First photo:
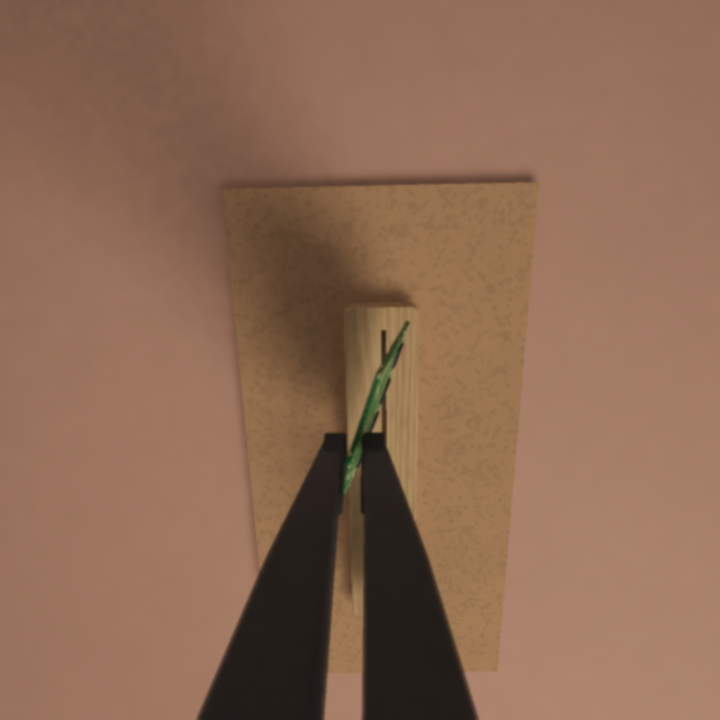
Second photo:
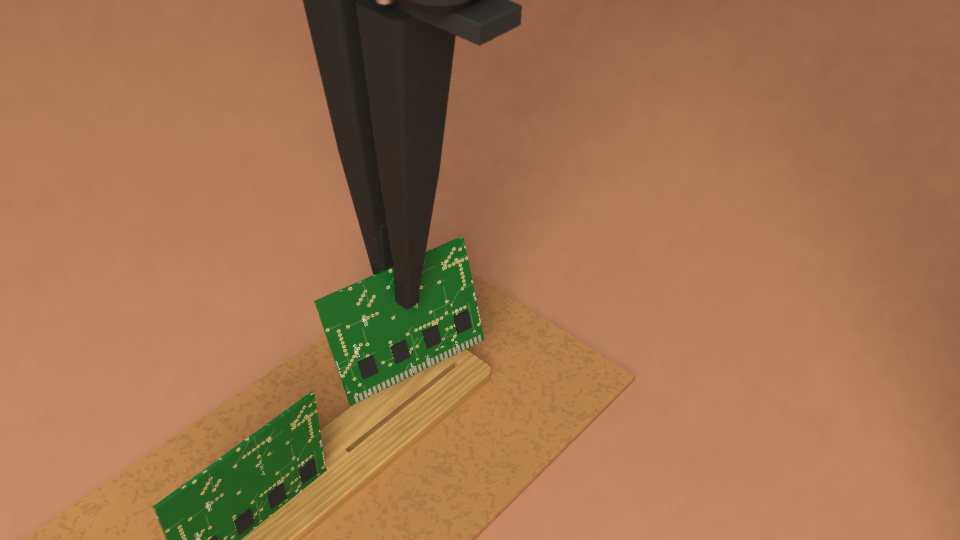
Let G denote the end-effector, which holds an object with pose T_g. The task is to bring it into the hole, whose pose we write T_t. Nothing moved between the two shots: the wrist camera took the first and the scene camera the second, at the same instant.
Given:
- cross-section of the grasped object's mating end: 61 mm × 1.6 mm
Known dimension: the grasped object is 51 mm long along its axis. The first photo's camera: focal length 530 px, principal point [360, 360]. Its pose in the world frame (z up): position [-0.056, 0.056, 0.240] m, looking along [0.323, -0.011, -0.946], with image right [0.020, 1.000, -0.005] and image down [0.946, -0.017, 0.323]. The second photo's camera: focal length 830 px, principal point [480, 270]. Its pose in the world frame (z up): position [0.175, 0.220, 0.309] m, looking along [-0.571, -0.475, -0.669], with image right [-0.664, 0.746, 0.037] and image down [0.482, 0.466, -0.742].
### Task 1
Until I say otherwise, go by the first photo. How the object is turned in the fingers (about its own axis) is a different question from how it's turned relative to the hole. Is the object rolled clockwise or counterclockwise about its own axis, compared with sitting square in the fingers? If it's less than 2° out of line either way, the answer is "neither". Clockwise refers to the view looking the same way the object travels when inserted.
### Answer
Clockwise
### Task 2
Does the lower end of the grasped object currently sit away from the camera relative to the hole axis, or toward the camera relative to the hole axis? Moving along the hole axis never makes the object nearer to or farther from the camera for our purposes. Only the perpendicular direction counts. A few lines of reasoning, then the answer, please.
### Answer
The first photo: leading end at [382, 393], hole at [384, 403]
The second photo: leading end at [418, 371], hole at [404, 404]
Let g be the gap along the axis, d the offset away from the first photo's camera, and s the offset to the right in the first photo
s ≈ -0.1 mm
In the first photo it looks -3.8 mm out along the axis: 0.4 g + 0.92 d = -3.8
In the second photo it looks 13.0 mm out along the axis: 0.63 g - 0.57 d - 0.53 s = 13.0
Solving: g = 12.1 mm, d = -9.4 mm
=> Toward
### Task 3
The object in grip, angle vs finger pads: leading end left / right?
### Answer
Right
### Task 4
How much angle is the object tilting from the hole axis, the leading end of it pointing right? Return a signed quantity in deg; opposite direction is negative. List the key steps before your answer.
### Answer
Leading end at [382, 393]
50 mm back along its center line: [348, 462]
If it were straight, that would be at [388, 459]
The difference has a component of 40.8 px left
At about 3.43 px/mm, that's 40.8 / 3.43 = 11.9 mm
Its tail end leans asin(11.9 / 50) = 14° that way, so its leading end points right
=> 14
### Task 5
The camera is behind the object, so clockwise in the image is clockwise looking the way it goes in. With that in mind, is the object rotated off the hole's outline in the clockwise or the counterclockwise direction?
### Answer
It's rotated off in the clockwise direction.
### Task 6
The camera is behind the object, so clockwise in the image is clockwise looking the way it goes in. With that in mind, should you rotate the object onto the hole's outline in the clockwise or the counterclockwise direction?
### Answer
Rotate it in the counterclockwise direction.
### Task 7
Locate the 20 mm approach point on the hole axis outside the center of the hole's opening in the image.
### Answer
[386, 424]
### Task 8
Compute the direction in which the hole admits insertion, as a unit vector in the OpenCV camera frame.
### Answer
[0.00, -0.32, 0.95]
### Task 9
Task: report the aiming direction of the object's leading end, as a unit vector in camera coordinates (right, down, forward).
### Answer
[0.24, -0.35, 0.91]
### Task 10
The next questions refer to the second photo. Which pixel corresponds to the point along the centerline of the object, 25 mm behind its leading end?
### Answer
[405, 322]
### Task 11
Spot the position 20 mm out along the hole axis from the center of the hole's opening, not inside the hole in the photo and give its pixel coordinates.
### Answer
[403, 372]
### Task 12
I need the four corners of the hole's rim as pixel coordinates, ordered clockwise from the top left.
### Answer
[345, 448], [453, 362], [457, 365], [349, 451]
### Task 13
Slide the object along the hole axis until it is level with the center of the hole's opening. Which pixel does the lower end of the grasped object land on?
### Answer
[419, 390]
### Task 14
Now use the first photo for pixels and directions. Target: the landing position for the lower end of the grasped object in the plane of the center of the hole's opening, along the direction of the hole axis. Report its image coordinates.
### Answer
[381, 381]
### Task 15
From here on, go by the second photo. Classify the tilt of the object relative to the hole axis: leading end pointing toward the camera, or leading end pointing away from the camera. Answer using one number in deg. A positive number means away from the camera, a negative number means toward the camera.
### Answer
-9
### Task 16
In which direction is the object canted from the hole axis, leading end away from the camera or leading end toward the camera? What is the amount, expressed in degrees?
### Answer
9° toward
